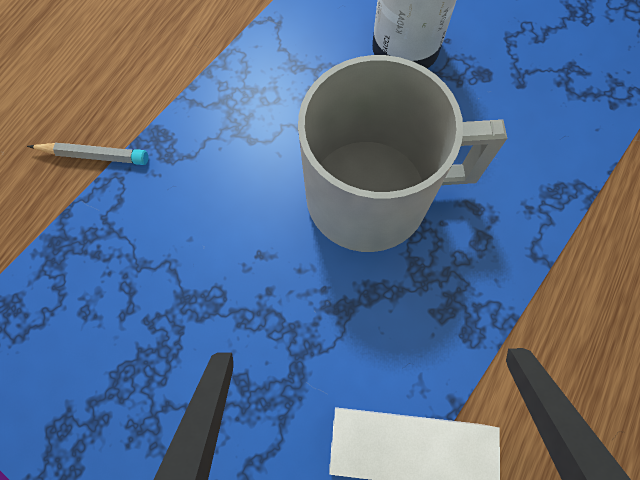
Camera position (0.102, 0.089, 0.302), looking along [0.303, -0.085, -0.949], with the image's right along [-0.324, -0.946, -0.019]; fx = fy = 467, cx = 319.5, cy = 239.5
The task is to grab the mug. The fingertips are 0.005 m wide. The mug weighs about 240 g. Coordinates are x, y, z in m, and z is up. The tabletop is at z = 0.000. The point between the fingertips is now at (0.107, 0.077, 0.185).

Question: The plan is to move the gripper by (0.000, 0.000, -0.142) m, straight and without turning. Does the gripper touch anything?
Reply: No.

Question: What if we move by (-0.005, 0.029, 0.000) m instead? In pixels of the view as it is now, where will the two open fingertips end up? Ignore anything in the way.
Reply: (120, 418) and (403, 415)

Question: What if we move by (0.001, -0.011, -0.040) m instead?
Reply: (287, 352) and (492, 349)

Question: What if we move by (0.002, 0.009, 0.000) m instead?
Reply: (197, 363) and (472, 359)

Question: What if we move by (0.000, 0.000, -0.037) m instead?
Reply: (255, 366) and (464, 364)

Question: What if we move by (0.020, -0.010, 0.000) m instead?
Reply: (250, 269) and (508, 265)

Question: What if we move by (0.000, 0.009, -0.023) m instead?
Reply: (220, 374) and (450, 371)
